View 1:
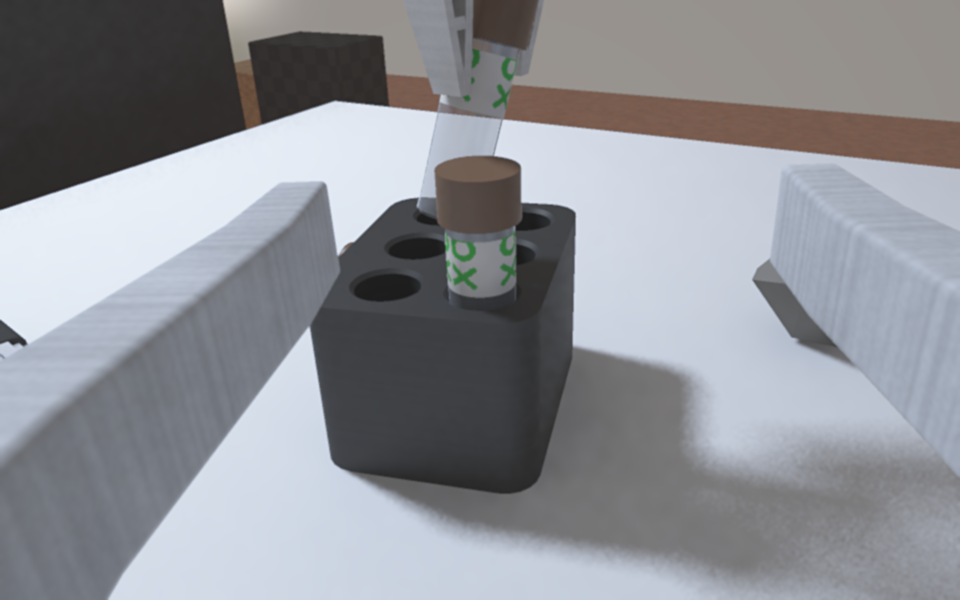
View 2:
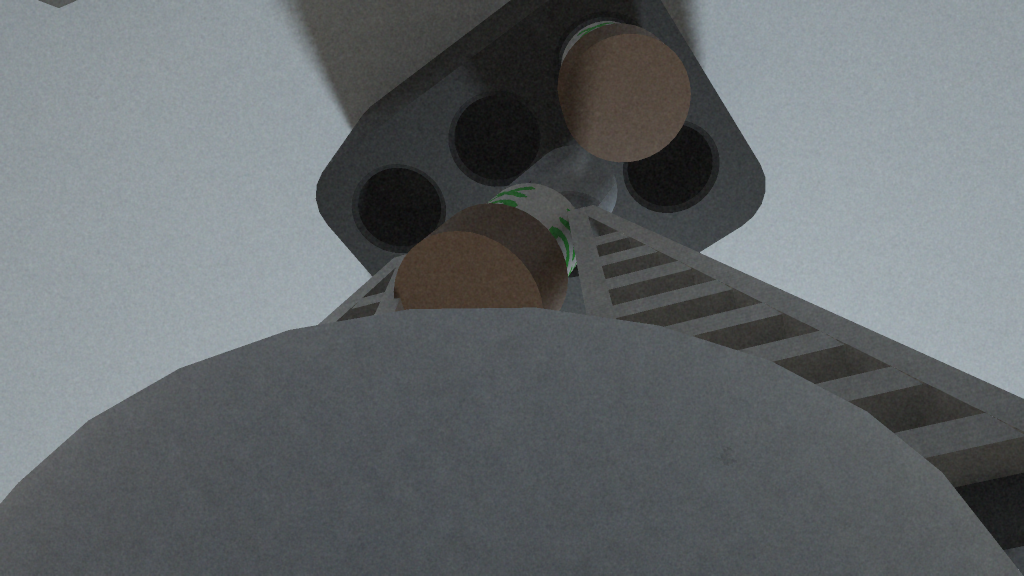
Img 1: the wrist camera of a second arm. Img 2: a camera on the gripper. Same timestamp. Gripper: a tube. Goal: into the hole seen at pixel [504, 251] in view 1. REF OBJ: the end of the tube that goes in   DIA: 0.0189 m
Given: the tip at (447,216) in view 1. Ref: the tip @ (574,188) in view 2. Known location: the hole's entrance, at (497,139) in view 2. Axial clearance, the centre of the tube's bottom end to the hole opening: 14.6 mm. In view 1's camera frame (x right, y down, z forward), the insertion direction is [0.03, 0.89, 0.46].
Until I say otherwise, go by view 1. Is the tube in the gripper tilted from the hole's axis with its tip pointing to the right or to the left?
Left
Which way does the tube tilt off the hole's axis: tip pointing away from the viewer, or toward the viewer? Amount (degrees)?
Toward, 10°
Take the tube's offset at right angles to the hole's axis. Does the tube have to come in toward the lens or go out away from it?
out
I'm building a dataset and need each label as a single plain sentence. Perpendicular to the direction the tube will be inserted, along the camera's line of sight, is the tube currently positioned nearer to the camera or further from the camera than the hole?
It is positioned nearer to the camera.
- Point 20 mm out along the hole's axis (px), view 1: (503,191)
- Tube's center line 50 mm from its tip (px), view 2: (499,270)
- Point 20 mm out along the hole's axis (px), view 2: (496,165)
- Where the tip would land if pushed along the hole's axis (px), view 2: (569,168)
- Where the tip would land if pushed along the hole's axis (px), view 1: (450,260)
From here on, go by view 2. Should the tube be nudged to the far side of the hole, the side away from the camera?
No
